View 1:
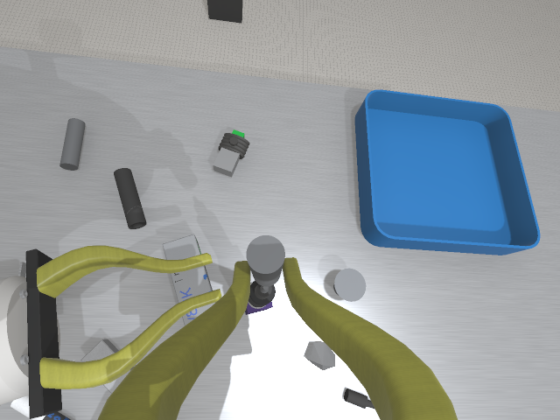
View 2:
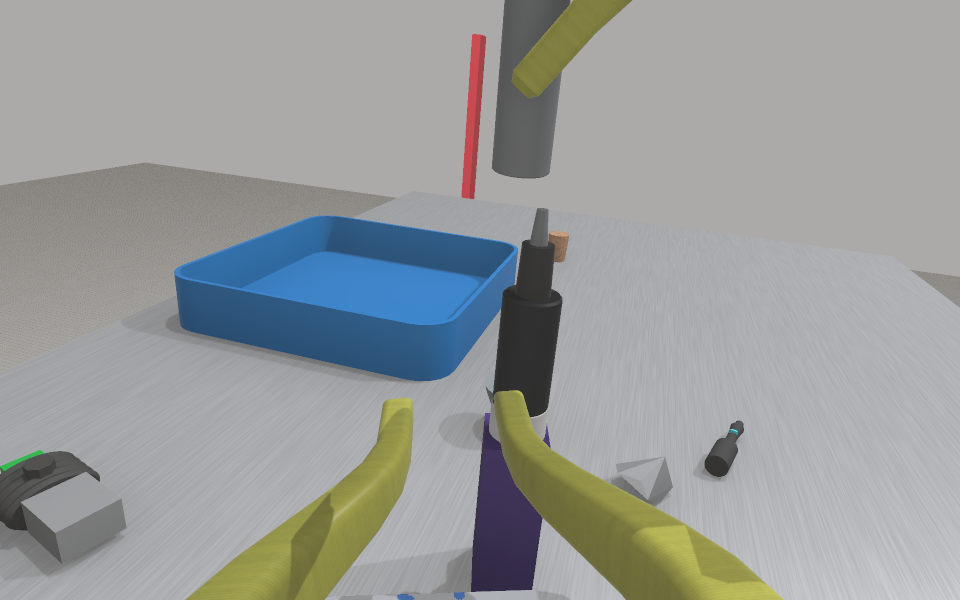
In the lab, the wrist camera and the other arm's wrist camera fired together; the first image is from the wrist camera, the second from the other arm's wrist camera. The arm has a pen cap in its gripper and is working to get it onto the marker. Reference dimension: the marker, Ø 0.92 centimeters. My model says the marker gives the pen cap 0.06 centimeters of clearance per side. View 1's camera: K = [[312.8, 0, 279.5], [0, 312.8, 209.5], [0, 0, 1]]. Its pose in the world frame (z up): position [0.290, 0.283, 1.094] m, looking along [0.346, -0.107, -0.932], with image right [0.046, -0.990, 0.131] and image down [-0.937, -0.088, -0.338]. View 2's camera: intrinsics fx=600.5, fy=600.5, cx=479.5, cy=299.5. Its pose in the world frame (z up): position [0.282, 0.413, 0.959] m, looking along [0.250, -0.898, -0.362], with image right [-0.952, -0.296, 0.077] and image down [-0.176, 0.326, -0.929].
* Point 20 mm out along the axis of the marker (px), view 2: [552, 124]
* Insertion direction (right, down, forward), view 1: [-0.13, 0.34, 0.93]
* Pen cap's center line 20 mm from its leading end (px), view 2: [529, 83]
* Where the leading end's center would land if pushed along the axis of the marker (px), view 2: [517, 206]
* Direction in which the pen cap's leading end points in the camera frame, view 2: [-0.07, 0.89, 0.45]
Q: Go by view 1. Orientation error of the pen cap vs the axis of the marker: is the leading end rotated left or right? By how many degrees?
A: Right, 6 degrees
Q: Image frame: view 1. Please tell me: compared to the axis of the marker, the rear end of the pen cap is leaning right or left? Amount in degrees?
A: Left, 6 degrees
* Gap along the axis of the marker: 8.6 mm
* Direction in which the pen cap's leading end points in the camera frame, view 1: [-0.03, 0.33, 0.94]
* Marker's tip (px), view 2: [542, 209]
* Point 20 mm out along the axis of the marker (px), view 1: [269, 282]
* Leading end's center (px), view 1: [266, 272]
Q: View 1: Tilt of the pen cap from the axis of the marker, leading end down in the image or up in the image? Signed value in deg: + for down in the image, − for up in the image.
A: -1
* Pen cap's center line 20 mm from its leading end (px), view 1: [266, 266]
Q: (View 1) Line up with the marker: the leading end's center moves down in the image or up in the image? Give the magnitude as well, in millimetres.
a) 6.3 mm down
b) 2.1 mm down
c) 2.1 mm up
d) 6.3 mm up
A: a
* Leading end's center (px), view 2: [520, 170]
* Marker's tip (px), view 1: [265, 287]
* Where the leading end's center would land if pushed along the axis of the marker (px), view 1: [265, 274]
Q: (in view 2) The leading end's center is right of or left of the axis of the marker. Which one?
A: Left
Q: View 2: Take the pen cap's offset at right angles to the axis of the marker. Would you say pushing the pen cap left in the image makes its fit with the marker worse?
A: Yes
